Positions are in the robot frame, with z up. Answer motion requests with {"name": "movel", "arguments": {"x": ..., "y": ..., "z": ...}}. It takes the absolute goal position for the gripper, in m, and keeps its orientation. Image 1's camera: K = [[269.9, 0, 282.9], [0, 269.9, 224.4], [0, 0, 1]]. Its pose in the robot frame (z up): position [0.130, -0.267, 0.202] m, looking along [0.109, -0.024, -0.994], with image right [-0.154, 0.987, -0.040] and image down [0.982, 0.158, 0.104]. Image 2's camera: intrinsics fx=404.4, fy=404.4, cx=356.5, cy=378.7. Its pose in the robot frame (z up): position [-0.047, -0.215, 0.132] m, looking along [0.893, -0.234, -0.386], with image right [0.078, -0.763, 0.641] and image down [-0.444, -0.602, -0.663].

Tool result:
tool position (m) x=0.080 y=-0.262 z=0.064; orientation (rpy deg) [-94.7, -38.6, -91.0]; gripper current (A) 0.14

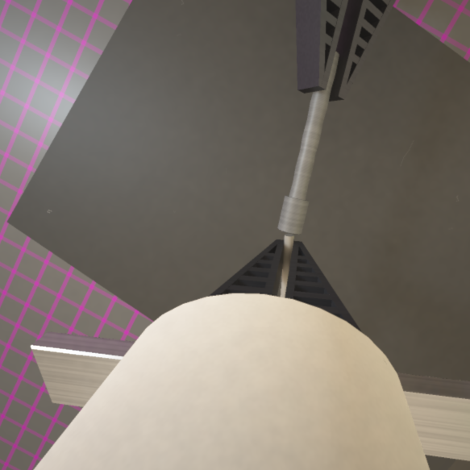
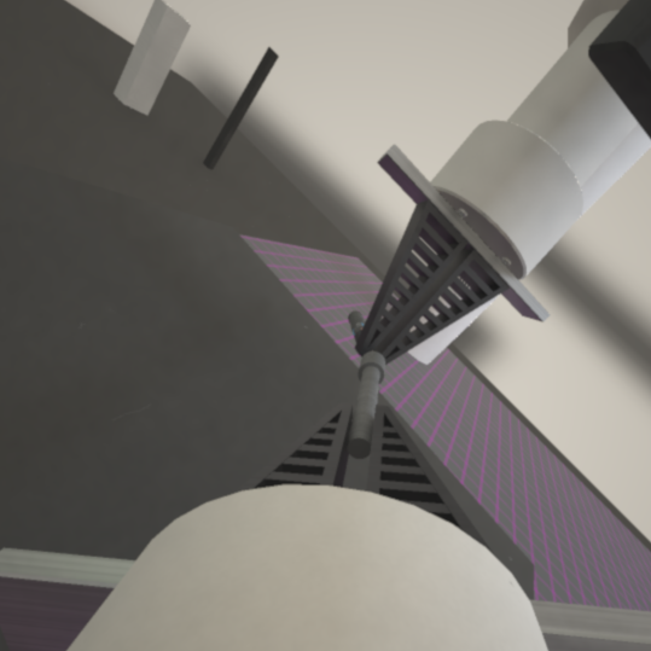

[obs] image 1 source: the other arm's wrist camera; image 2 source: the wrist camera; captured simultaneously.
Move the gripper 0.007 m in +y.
{"name": "movel", "arguments": {"x": 0.080, "y": -0.255, "z": 0.064}}
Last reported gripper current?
0.14 A
